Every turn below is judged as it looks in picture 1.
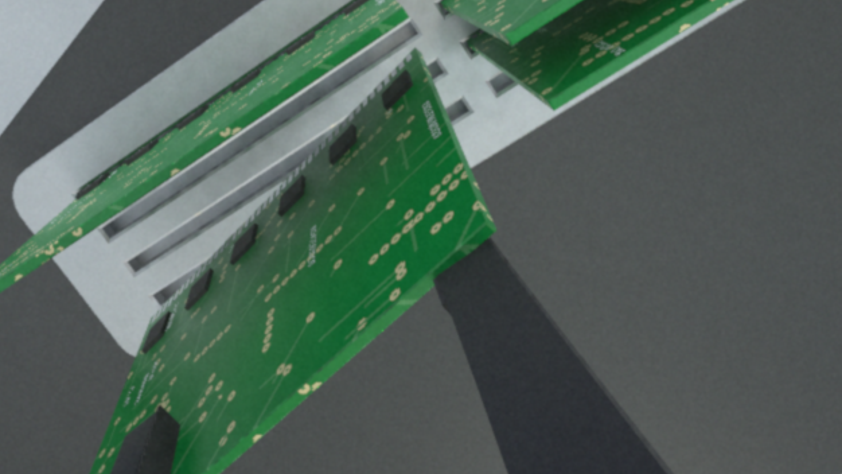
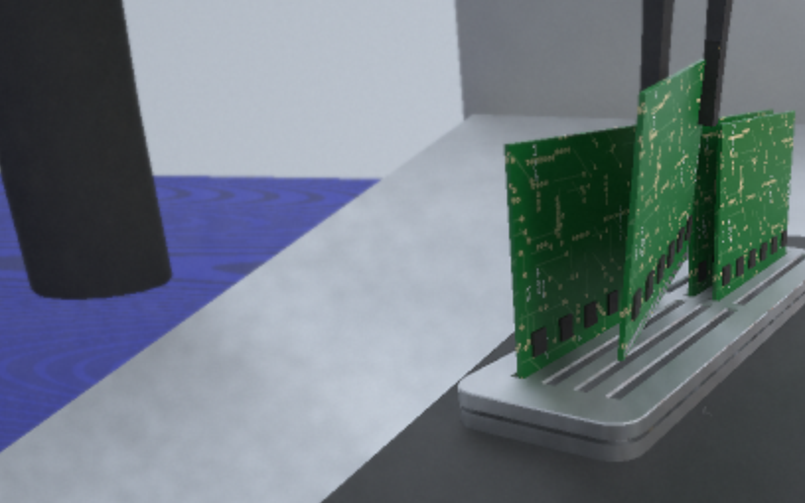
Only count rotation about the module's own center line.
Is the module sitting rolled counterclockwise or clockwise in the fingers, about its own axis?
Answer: Counterclockwise
